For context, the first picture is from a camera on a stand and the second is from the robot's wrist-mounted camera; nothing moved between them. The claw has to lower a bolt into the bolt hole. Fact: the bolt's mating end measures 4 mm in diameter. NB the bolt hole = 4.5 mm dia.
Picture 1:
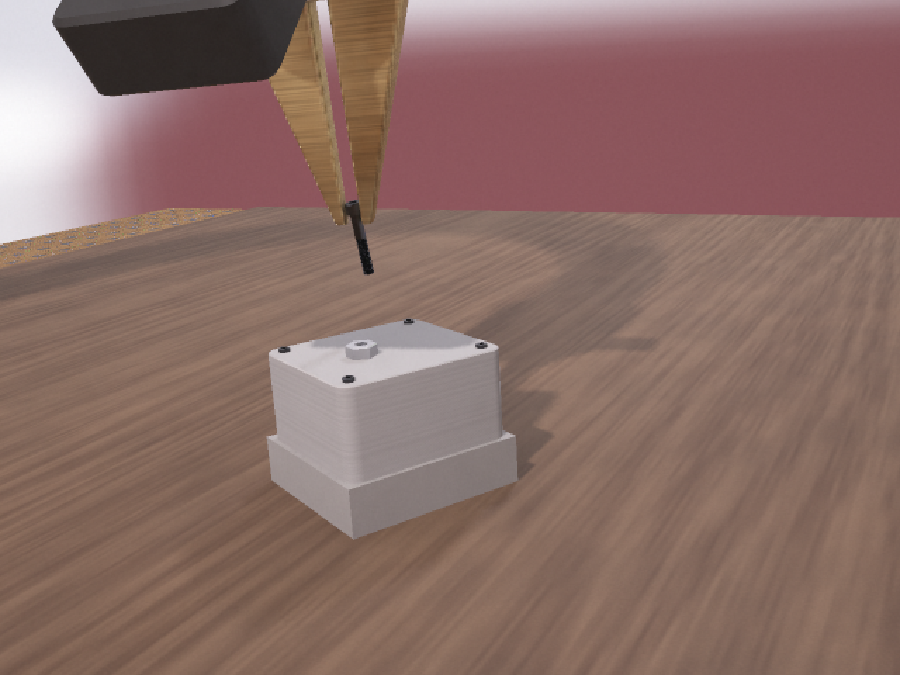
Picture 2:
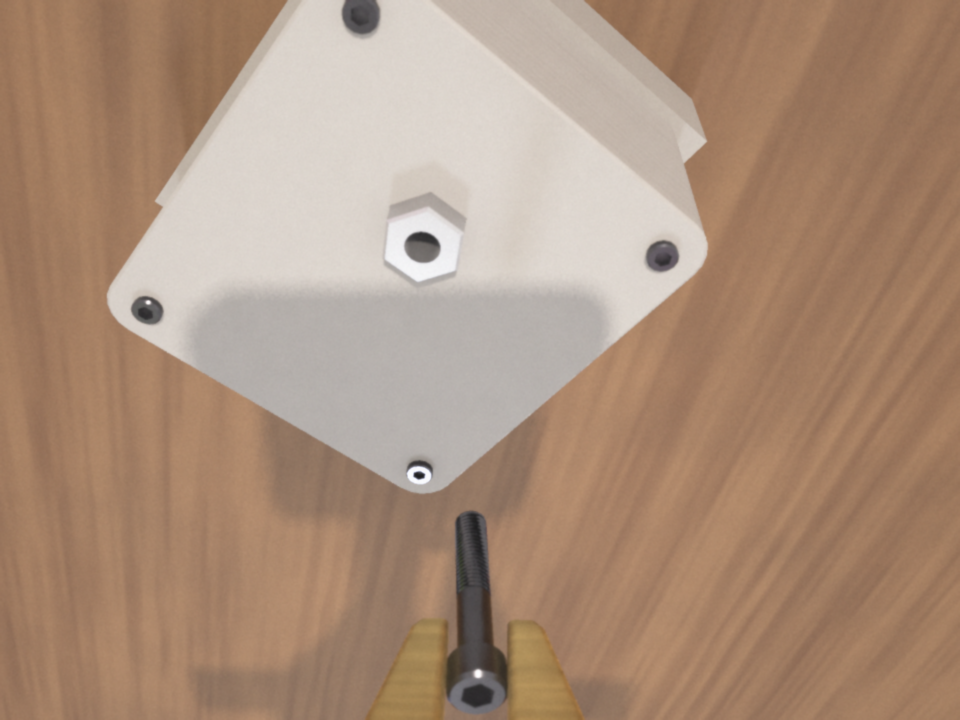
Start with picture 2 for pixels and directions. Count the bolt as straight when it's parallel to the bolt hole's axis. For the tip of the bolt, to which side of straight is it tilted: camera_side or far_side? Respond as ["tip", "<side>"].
["tip", "far_side"]
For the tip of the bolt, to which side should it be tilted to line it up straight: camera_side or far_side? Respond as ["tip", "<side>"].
["tip", "camera_side"]
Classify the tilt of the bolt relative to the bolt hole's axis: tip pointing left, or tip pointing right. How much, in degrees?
3.8° left
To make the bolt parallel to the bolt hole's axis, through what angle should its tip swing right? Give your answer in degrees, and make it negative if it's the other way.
3.8
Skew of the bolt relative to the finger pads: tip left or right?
left
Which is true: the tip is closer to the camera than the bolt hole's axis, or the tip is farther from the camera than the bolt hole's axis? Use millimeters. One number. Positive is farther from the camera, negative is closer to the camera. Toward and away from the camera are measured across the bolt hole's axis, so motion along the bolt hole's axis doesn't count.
27.7
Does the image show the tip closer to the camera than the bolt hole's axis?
no
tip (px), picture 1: [368, 273]
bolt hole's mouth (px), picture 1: [361, 343]
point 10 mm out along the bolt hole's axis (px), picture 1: [358, 314]
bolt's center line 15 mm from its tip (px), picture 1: [359, 232]
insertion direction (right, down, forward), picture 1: [0.06, 0.96, 0.28]
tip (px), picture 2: [470, 522]
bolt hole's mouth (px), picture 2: [422, 247]
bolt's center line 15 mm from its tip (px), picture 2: [474, 611]
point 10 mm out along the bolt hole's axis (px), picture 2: [413, 294]
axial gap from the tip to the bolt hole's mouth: 17.5 mm
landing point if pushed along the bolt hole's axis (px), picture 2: [477, 426]
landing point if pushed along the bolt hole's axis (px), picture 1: [372, 321]
